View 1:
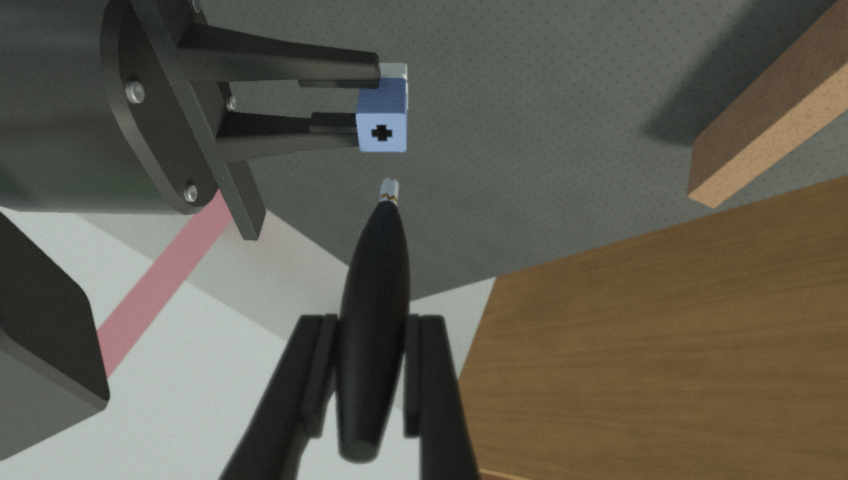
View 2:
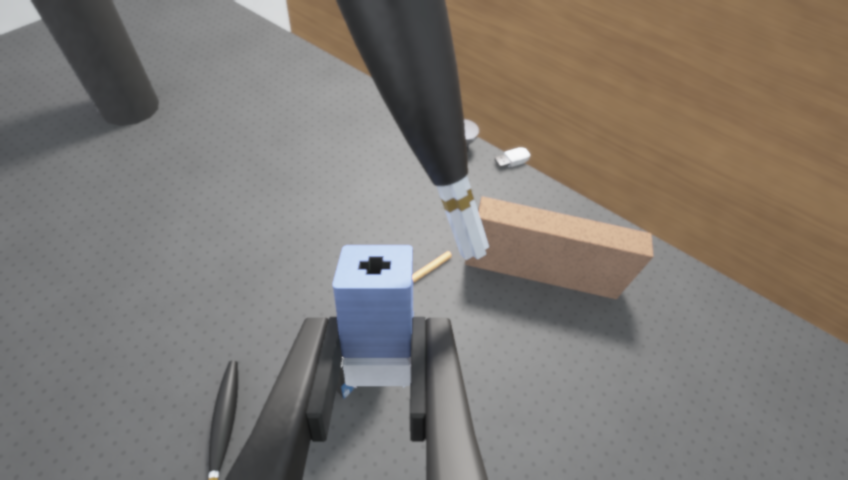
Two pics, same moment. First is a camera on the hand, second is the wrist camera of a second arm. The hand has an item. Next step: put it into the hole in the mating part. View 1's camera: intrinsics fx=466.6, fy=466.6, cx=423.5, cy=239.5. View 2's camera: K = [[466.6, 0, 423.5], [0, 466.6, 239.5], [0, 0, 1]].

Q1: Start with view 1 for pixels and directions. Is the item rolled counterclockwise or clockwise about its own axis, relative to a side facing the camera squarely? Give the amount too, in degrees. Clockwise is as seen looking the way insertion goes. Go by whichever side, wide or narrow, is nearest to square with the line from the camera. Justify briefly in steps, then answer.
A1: Across its tip, its midline runs from (382, 187) to (397, 181)
Square to the camera, that would run from (381, 183) to (398, 185)
So it's rolled about 33° counterclockwise
Answer: 33 degrees counterclockwise
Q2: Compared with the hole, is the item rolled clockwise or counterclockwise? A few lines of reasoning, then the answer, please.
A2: Across its tip, its midline runs from (382, 187) to (397, 181)
Matched to the hole, that would run from (381, 184) to (398, 184)
So it's rolled about 25° counterclockwise
Answer: Counterclockwise
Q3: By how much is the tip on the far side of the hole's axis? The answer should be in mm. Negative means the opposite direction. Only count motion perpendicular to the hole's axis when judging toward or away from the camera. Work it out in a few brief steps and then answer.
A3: View 1: tip at (390, 184), hole at (381, 133)
View 2: tip at (475, 251), hole at (374, 265)
Let g be the gap along the axis, d the offset away from view 1's camera, and s the offset to the right in view 1
s ≈ 3.2 mm
In view 1 it looks 14.8 mm out along the axis: 0.63 g + 0.77 d - 0.02 s = 14.8
In view 2 it looks 1.1 mm out along the axis: 0.82 g - 0.13 d + 0.56 s = 1.1
Solving: g = 2.0 mm, d = 17.7 mm
Answer: +17.7
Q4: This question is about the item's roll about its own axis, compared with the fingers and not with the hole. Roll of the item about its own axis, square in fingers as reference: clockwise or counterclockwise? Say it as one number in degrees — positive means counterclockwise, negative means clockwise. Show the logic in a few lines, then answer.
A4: Across its tip, its midline runs from (382, 187) to (397, 181)
Square in the fingers, that would run from (381, 184) to (398, 184)
So it's rolled about 25° counterclockwise
Answer: +25
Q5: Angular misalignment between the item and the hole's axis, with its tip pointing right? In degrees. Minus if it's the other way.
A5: +2
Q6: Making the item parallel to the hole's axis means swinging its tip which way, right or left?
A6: Left
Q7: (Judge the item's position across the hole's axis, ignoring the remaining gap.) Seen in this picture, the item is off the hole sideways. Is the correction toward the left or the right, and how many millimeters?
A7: Toward the left, 3.2 mm
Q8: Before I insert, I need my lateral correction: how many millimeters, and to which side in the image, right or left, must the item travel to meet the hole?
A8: 3.2 mm, left
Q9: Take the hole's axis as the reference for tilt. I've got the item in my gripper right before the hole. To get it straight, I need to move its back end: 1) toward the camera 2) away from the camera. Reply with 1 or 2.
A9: 2
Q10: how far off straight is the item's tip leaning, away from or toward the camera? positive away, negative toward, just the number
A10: +18°
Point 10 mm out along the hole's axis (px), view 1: (379, 158)
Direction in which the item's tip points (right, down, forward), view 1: [-0.01, -0.55, 0.83]
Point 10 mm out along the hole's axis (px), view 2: (371, 215)
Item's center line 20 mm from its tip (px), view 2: (441, 150)
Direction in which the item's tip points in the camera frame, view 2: [0.32, 0.80, 0.50]
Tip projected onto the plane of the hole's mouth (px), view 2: (474, 260)
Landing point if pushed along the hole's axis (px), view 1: (390, 180)
